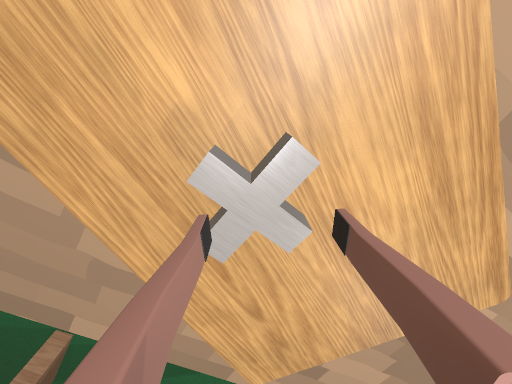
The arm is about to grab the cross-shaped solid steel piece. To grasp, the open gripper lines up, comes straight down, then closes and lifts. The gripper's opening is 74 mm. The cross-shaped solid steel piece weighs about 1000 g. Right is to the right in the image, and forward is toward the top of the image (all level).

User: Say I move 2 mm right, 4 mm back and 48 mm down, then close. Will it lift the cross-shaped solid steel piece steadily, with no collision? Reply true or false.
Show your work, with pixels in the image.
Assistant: Open fingertips: (223, 200) and (313, 196)
Their height above the table: 8 mm
Way in: a finger hits the cross-shaped solid steel piece at (221, 221).
Answer: false
